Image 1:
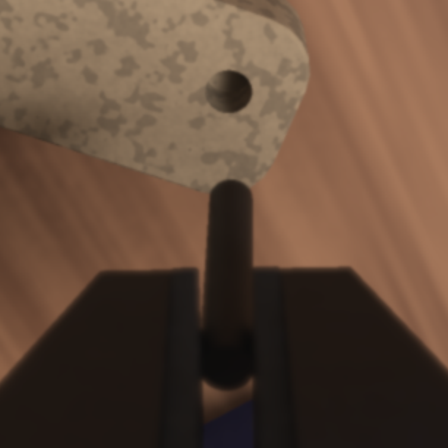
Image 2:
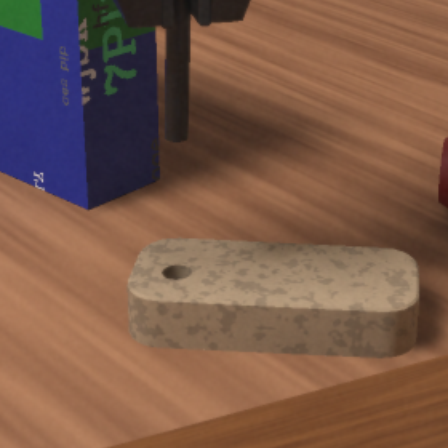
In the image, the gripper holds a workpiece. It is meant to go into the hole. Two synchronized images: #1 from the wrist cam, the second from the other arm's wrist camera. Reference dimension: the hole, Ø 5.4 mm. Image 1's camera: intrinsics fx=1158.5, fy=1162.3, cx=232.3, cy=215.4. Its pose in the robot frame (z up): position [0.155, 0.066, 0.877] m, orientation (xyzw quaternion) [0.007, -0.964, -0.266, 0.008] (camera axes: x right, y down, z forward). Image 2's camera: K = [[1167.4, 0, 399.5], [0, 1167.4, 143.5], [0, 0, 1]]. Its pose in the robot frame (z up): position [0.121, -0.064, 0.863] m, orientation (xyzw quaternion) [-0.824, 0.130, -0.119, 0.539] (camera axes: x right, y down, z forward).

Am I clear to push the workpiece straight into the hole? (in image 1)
No. Swing the workpiece's back end 2° further from the camera, pivoting on its tip. Shift the workpiece 2 mm further from the camera. Then push it straight in.
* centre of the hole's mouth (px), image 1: [228, 91]
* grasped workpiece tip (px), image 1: [231, 198]
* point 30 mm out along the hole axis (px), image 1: [231, 231]
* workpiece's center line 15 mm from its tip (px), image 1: [228, 286]
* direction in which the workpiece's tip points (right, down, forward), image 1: [0.01, -0.48, 0.88]
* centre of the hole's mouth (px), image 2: [177, 272]
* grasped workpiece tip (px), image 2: [176, 137]
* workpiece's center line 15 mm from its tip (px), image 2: [177, 54]
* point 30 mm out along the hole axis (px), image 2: [173, 118]
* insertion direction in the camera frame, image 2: [-0.06, 0.92, 0.39]
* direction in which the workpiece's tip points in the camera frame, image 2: [-0.09, 0.91, 0.41]
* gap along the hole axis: 27 mm
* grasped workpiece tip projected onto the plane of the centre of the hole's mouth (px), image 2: [179, 277]
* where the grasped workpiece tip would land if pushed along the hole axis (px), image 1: [228, 76]
